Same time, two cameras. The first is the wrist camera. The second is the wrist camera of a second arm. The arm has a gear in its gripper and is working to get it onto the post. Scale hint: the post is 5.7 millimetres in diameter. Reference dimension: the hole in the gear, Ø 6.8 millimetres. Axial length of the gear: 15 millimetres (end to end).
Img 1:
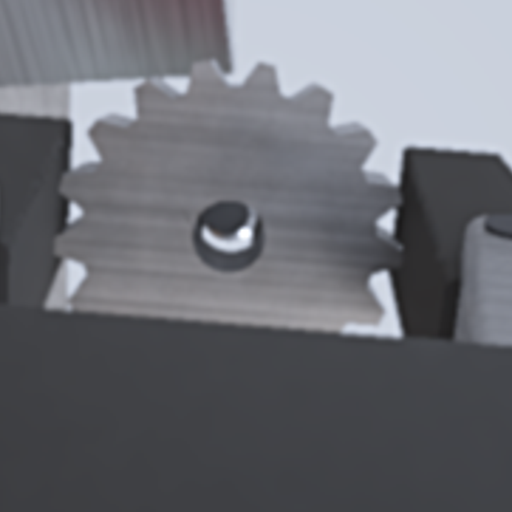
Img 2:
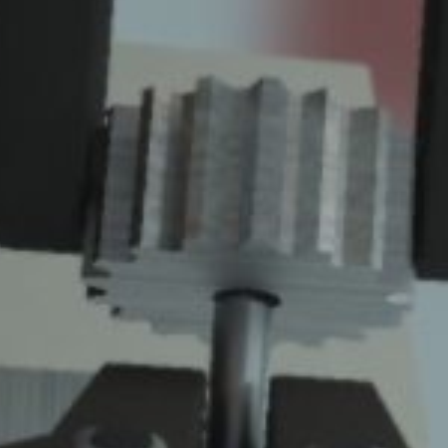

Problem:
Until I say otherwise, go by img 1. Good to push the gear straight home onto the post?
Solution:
Yes. It's lined up and straight, so slide it straight on.
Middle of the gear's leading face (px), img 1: (230, 217)
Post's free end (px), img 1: (228, 214)
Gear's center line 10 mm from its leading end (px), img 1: (229, 229)
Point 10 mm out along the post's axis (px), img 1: (227, 225)
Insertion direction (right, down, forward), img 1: [0.01, -0.13, 0.99]
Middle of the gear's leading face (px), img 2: (246, 299)
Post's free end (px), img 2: (243, 303)
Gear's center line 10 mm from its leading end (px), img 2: (253, 203)
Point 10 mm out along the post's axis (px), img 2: (250, 207)
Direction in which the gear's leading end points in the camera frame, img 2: [-0.07, 0.97, -0.23]
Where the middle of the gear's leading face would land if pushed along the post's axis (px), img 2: (246, 302)
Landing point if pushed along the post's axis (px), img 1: (230, 217)
